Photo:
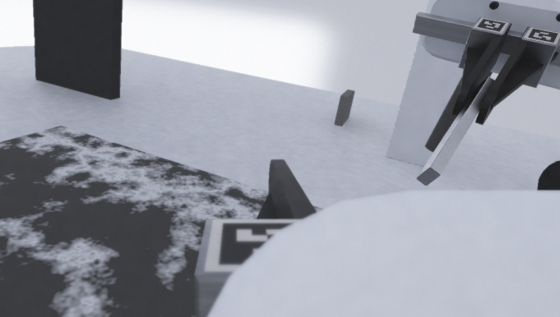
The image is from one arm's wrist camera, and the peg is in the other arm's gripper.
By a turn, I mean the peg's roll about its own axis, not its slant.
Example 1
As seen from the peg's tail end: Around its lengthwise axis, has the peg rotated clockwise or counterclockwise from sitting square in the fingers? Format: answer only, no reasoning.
counterclockwise
